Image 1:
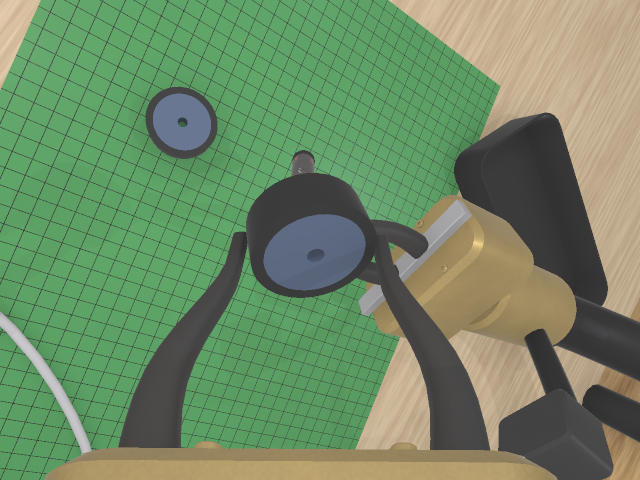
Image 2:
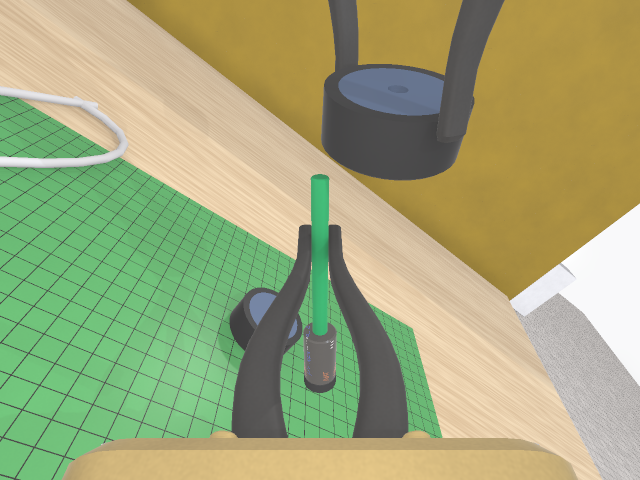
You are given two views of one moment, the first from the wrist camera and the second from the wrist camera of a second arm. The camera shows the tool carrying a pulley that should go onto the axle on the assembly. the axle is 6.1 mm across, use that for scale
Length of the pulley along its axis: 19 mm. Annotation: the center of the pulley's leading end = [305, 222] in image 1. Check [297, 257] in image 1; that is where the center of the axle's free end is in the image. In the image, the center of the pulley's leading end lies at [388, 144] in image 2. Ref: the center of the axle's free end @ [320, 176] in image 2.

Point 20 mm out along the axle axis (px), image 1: [296, 289]
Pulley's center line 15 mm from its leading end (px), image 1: [313, 248]
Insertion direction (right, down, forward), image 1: [-0.01, -0.61, 0.79]
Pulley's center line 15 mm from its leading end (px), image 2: [396, 100]
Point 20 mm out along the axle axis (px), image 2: [320, 113]
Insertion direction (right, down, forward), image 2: [0.00, 0.88, 0.48]
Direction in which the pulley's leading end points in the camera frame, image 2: [-0.05, 0.74, 0.67]
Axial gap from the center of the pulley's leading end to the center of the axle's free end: 8 mm
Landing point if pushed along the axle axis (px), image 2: [386, 167]
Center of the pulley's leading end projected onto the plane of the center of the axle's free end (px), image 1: [305, 210]
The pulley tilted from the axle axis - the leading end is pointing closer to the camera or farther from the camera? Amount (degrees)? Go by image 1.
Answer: Closer, 4 degrees
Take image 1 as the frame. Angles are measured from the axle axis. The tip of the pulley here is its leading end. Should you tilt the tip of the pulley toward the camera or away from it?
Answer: away
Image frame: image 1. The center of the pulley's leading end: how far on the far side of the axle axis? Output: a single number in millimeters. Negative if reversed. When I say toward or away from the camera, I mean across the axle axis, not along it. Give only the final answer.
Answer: -25
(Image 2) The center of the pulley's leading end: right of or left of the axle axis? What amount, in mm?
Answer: Right, 22 mm
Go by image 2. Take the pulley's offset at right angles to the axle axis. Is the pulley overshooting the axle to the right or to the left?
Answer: right
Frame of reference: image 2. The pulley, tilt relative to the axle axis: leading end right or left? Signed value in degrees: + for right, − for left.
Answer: -4
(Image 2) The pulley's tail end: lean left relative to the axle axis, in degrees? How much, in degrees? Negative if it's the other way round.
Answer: -4
